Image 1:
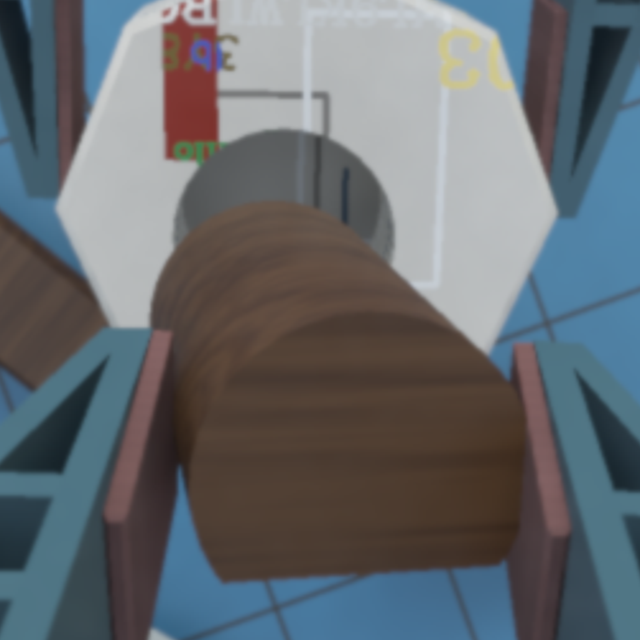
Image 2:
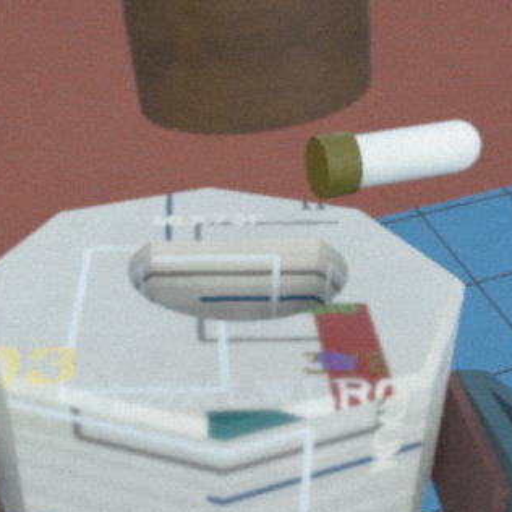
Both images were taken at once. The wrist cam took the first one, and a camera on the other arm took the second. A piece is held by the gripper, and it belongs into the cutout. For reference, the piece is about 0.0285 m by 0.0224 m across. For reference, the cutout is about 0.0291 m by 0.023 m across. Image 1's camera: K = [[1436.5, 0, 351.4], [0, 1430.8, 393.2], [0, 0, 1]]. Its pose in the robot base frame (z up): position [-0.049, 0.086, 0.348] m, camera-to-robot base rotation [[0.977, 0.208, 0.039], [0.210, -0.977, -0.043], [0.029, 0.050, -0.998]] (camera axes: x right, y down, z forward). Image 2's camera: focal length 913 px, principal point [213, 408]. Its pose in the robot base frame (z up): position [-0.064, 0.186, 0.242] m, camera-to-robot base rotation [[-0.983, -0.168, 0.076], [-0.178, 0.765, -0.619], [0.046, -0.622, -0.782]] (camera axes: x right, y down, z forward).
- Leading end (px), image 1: [271, 321]
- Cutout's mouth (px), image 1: [284, 240]
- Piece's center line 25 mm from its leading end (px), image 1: [305, 379]
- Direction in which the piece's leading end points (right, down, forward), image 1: [-0.19, -0.28, 0.94]
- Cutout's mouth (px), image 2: [238, 266]
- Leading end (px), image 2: [254, 89]
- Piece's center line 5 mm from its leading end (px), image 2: [249, 47]
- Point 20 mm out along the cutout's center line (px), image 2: [240, 115]
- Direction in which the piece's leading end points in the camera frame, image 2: [0.13, 0.78, 0.61]
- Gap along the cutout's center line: 22 mm
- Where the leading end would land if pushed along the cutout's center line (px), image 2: [249, 251]
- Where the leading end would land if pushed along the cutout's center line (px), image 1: [270, 274]

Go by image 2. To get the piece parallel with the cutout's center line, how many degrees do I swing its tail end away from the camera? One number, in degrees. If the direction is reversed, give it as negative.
3.2

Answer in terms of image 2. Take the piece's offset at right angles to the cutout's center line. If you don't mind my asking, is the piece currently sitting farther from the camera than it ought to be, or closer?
farther

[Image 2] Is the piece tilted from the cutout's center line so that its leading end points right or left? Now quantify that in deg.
7.2° right

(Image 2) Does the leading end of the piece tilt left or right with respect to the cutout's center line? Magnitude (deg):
7.2° right

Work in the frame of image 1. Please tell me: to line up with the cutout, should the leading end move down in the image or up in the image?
Up

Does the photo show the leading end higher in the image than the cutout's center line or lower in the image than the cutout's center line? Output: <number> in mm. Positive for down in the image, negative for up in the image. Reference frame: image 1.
5
